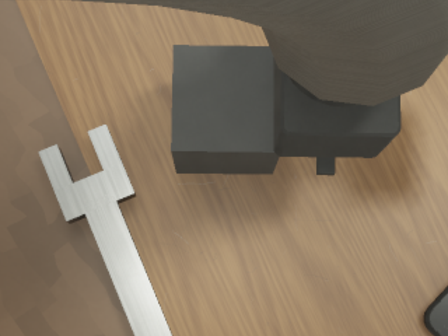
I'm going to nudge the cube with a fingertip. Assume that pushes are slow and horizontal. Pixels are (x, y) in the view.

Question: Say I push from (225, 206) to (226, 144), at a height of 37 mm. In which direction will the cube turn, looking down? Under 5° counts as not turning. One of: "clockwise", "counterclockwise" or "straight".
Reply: straight
